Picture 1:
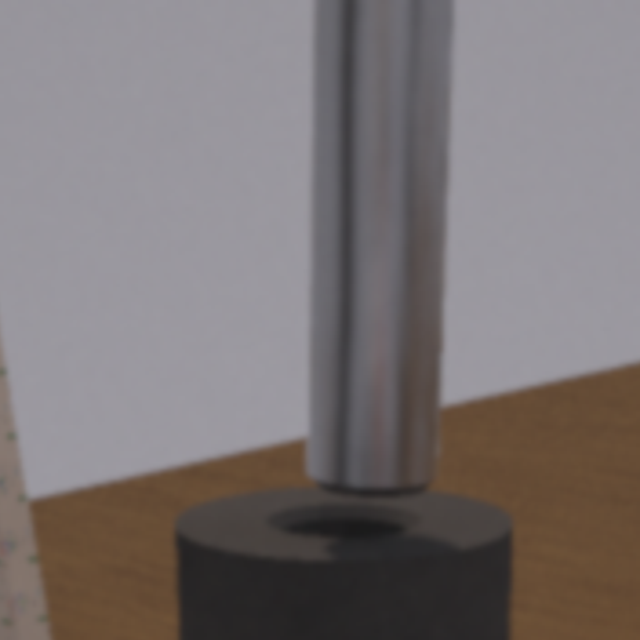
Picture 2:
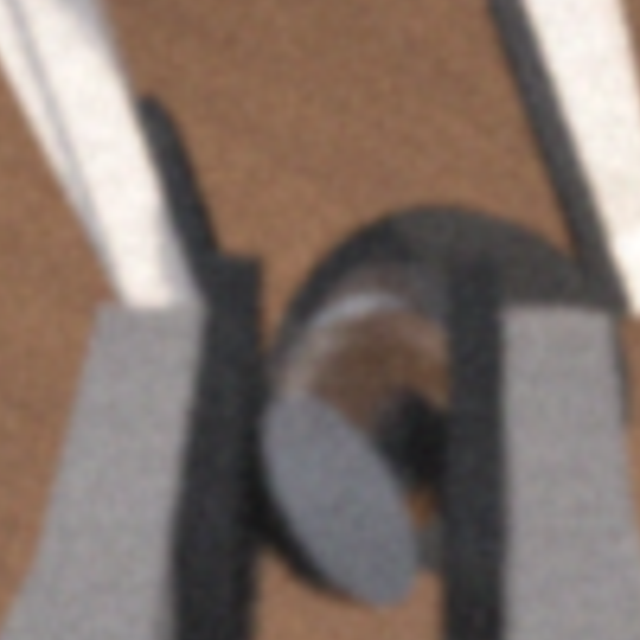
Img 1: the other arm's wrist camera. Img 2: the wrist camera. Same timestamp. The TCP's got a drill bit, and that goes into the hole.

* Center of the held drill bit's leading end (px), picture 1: [372, 487]
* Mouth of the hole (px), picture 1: [344, 520]
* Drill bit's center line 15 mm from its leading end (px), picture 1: [379, 221]
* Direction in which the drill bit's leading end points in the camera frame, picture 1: [-0.02, 0.93, 0.36]
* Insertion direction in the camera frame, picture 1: [0.00, 0.93, 0.37]
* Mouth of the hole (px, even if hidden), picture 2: [446, 392]
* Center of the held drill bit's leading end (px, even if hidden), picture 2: [390, 330]
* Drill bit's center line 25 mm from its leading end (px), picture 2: [381, 361]
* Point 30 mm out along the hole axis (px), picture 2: [456, 428]
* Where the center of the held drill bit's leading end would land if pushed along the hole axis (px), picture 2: [390, 328]
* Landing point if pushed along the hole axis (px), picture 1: [372, 536]
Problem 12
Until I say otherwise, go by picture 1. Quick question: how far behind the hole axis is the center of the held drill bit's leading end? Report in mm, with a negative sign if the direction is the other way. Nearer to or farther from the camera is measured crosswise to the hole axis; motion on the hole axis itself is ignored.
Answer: -4.5
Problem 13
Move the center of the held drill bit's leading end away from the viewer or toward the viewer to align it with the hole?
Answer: Away
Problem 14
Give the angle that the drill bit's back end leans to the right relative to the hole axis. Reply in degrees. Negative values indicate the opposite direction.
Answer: 1
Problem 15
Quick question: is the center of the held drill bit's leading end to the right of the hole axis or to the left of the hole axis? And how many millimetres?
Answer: 1.7 mm right
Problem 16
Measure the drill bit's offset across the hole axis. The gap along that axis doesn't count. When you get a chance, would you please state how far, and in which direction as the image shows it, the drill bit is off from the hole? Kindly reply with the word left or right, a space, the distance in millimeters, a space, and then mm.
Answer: right 1.7 mm
